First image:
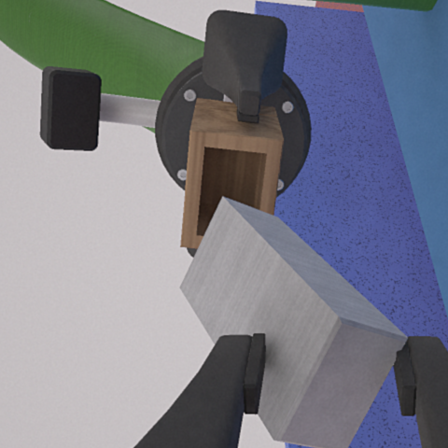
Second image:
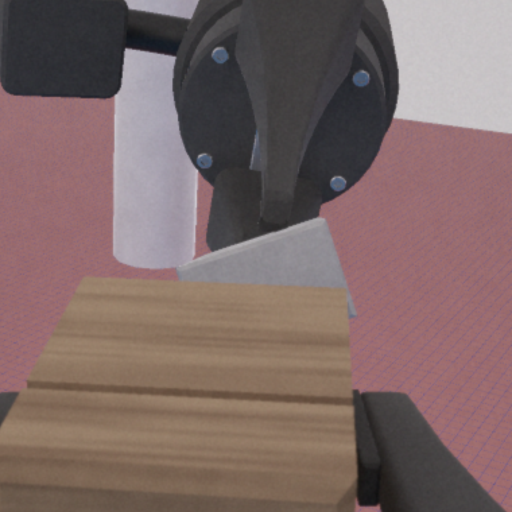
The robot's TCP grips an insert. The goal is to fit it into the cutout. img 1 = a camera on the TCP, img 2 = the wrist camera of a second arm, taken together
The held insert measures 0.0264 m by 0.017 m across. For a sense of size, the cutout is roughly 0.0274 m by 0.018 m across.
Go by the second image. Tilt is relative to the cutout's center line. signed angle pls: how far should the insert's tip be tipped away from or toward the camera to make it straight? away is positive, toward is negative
+18.8°
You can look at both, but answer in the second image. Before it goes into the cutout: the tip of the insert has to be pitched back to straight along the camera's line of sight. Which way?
Away from the lens
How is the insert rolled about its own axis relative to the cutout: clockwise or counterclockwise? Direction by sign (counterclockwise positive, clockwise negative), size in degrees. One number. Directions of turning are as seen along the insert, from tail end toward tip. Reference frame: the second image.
-20.3
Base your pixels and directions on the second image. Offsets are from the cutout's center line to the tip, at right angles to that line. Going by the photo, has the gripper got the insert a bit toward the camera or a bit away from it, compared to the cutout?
A bit toward the camera, 0.9 mm.
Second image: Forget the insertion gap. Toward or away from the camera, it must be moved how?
Away from the camera
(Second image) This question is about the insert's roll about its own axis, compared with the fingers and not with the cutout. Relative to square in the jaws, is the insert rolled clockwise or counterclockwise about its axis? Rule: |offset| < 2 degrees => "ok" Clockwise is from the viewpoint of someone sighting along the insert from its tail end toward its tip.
clockwise
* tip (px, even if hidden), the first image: [228, 250]
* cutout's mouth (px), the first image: [231, 195]
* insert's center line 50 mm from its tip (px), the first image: [307, 346]
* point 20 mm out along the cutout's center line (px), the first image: [231, 218]
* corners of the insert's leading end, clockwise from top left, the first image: [223, 199], [273, 217], [233, 299], [182, 284]
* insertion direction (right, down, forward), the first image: [-0.09, -0.37, 0.93]
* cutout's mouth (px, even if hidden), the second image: [213, 368]
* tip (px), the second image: [265, 292]
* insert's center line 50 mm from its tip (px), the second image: [273, 274]
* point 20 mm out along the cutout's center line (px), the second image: [224, 310]
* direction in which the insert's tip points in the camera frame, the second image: [-0.10, 0.04, -0.99]
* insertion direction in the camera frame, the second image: [-0.11, 0.36, -0.93]
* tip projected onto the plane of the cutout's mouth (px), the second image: [255, 369]
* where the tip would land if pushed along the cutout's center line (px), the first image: [228, 214]
